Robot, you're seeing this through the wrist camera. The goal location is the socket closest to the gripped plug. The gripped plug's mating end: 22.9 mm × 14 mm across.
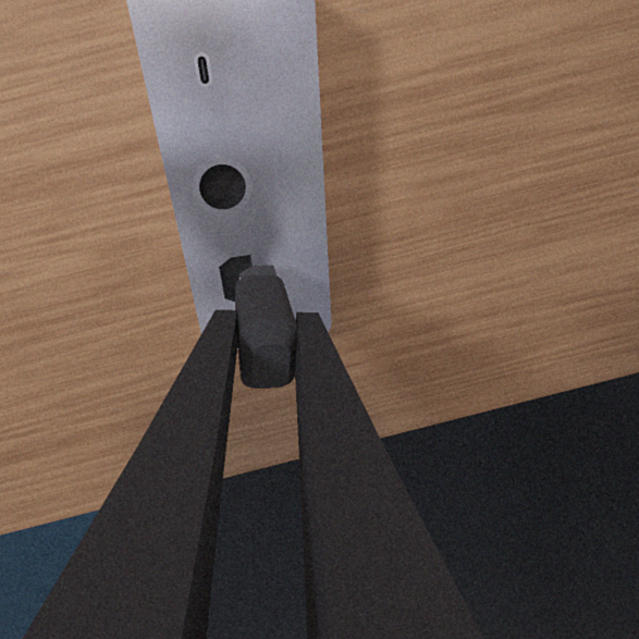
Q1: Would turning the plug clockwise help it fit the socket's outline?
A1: No.
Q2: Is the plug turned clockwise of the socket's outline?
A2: Yes.
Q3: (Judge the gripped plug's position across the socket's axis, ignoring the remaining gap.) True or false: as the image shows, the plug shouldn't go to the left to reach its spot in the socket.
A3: False
